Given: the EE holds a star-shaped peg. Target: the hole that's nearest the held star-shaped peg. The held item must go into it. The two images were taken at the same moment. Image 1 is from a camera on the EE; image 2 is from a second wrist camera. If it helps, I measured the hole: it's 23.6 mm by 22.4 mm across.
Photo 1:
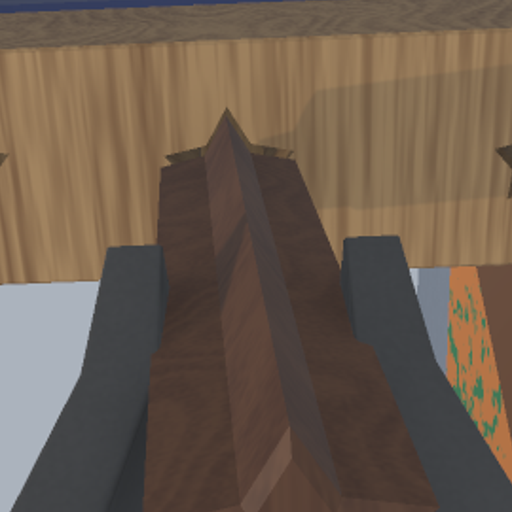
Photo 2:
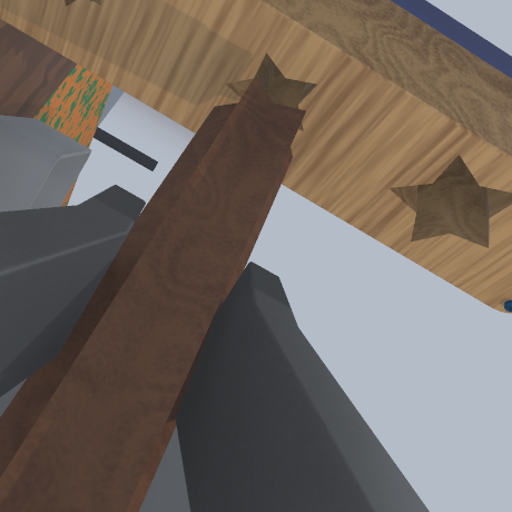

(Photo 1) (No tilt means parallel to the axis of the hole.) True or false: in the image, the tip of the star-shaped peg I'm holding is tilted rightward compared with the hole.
False
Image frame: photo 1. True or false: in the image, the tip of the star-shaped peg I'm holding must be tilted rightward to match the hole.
True
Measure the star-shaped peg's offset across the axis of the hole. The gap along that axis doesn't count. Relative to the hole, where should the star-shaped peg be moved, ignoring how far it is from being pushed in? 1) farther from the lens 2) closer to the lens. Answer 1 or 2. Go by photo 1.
1
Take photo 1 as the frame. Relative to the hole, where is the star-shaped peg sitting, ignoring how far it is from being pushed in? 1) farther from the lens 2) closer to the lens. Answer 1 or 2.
2
